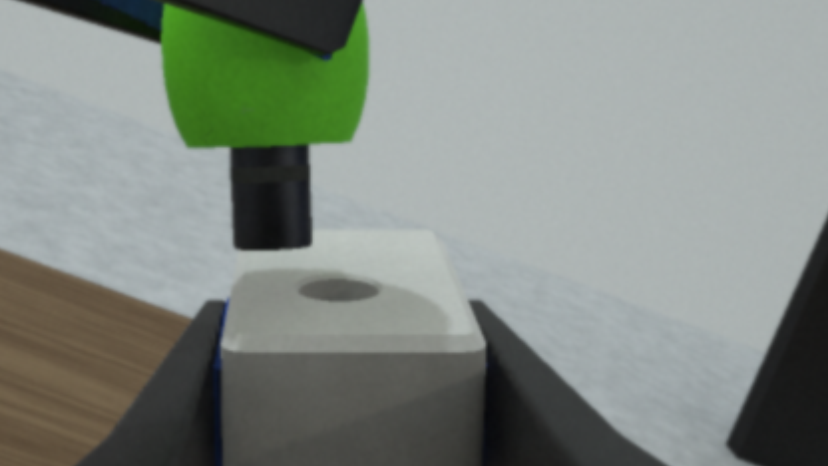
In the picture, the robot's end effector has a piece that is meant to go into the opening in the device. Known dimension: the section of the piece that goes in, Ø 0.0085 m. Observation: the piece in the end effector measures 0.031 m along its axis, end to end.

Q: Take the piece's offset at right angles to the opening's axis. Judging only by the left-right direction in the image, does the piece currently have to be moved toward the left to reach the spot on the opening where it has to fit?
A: No
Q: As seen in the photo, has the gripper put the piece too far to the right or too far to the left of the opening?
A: It has put it too far to the left.
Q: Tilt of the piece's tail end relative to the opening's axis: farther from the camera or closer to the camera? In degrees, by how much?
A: Farther, 11 deg
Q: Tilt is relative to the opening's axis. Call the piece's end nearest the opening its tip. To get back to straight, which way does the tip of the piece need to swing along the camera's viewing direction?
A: Away from the camera
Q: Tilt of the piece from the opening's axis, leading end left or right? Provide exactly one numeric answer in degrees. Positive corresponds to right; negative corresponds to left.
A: +2
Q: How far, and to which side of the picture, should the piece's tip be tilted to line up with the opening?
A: 2° to the left
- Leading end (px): [273, 247]
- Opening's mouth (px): [338, 287]
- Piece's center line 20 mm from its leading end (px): [266, 58]
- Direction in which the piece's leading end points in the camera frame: [0.04, 1.00, -0.02]
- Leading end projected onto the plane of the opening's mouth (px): [273, 291]
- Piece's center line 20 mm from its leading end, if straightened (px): [272, 59]
